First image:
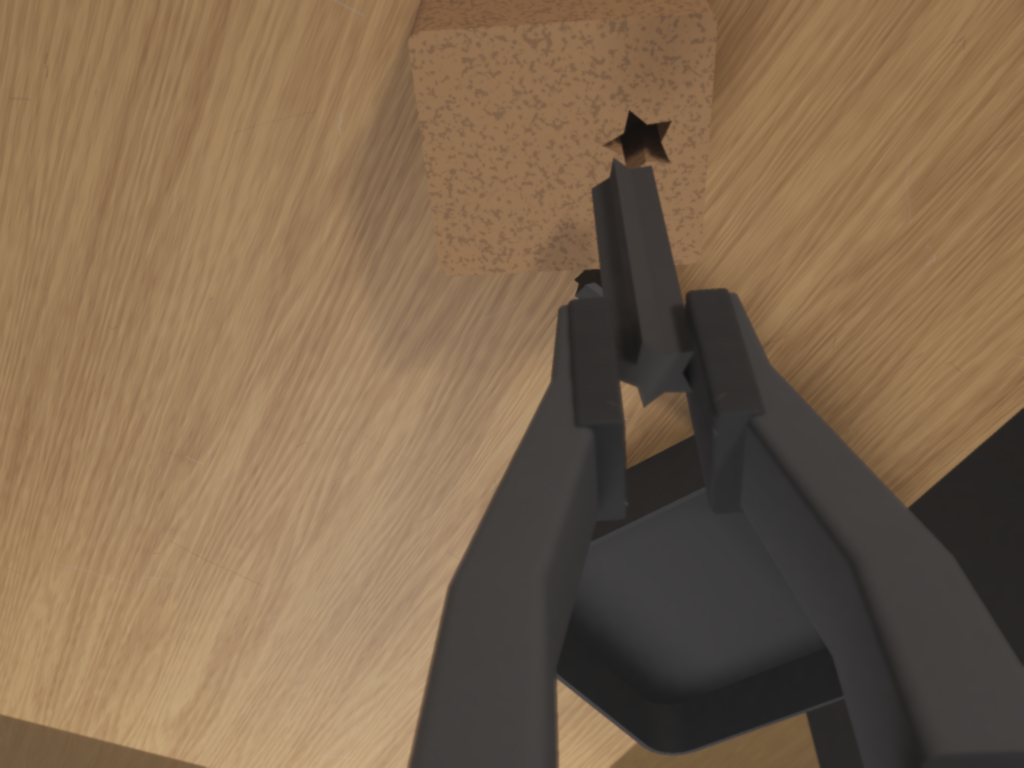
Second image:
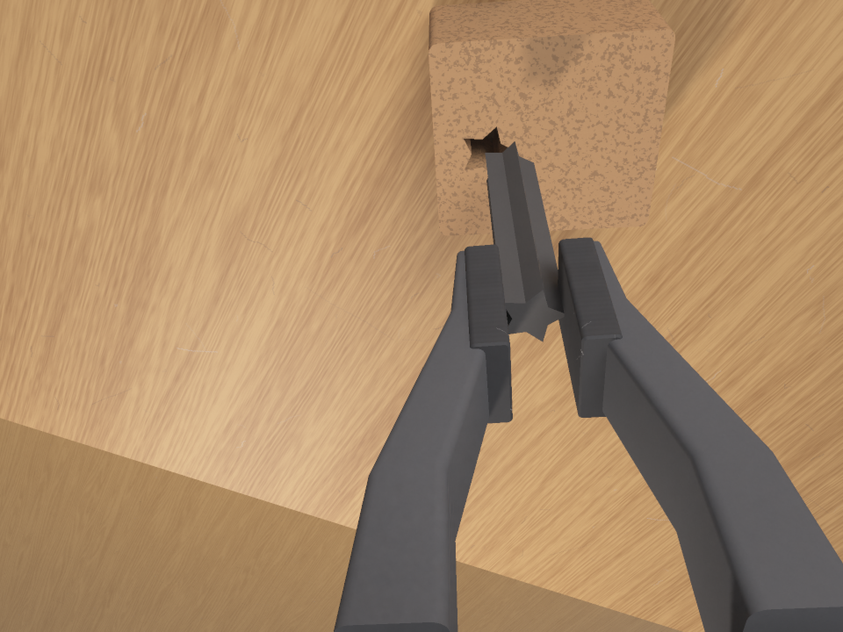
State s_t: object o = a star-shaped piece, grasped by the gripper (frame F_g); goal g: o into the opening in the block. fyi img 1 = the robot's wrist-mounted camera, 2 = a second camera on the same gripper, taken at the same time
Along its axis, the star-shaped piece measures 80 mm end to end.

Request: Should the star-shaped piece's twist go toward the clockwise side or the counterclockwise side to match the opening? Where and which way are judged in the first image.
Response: clockwise
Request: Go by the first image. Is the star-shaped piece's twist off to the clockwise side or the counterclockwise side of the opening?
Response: counterclockwise
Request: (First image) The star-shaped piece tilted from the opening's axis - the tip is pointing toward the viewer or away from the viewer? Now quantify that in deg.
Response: 0°
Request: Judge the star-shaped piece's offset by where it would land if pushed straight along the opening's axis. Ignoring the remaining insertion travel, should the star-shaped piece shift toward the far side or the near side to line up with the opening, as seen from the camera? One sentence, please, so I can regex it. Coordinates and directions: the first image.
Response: It should shift toward the near side.
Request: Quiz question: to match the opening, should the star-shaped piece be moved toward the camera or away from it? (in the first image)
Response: Toward it
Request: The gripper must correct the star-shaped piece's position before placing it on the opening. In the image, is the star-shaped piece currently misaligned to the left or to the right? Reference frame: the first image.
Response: To the left
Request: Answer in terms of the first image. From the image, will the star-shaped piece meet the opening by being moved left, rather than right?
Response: No
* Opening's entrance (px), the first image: [640, 143]
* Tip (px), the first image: [624, 185]
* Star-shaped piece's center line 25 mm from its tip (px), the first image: [632, 233]
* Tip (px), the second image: [507, 164]
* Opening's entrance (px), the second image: [487, 153]
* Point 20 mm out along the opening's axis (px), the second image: [491, 180]
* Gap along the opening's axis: 17.0 mm
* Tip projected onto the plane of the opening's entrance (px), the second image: [503, 142]
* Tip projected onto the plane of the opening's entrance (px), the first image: [619, 157]
